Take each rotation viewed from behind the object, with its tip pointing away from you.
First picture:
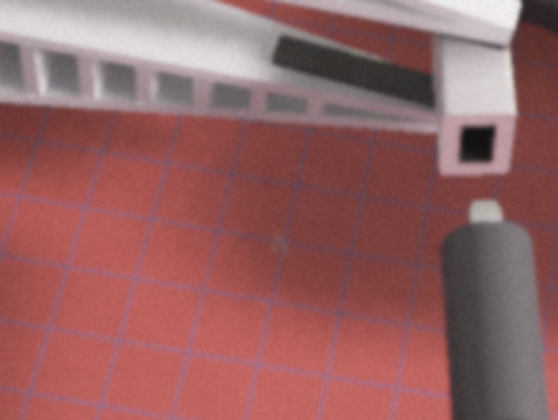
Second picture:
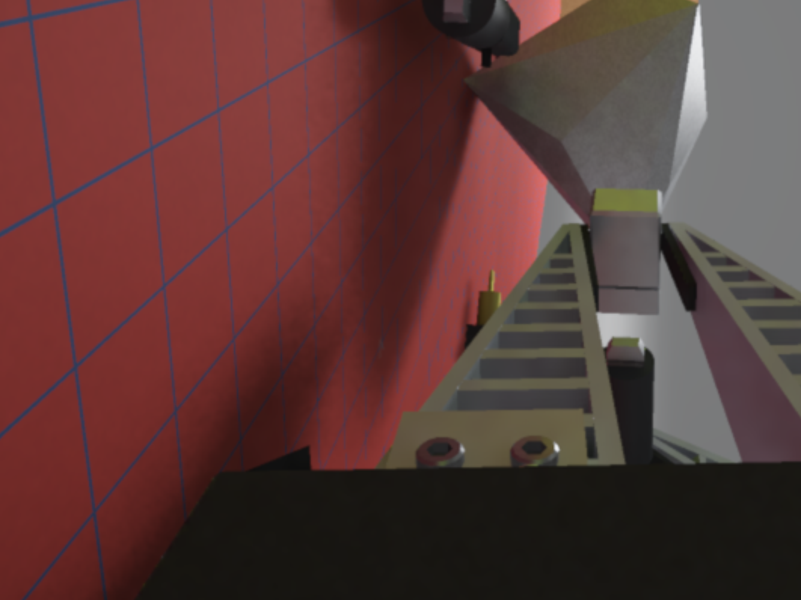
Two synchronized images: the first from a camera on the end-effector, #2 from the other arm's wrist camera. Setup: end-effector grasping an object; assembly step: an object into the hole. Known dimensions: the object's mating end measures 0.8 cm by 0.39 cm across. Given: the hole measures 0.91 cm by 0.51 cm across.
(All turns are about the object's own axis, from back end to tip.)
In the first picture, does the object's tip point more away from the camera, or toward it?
Away
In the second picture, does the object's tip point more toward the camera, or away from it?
Toward
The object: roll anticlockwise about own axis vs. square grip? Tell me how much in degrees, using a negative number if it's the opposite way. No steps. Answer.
0
